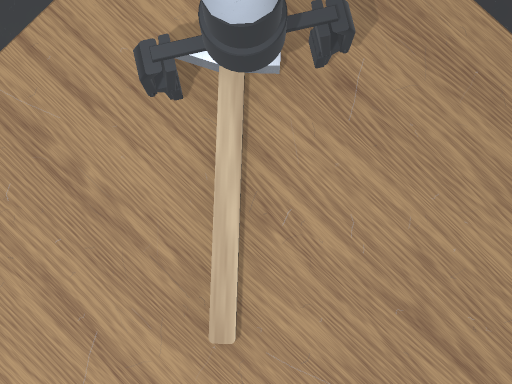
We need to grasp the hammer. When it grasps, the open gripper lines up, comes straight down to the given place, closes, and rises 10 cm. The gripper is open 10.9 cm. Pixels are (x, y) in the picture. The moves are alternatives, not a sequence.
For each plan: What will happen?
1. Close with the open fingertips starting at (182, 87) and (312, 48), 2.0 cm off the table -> It slips out as the fingers close.
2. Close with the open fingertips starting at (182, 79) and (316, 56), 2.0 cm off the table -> It slips out as the fingers close.
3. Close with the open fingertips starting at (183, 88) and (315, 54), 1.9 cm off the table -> It slips out as the fingers close.
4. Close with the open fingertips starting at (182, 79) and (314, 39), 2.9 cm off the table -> The fingers miss it, and close on air.
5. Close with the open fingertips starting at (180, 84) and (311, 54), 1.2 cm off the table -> It's held firmly, and lifts cleanly.
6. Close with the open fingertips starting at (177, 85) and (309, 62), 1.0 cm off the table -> It's held firmly, and lifts cleanly.
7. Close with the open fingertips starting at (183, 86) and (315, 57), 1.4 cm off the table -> It's held firmly, and lifts cleanly.
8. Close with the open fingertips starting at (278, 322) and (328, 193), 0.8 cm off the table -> The fingers miss it, and close on air.
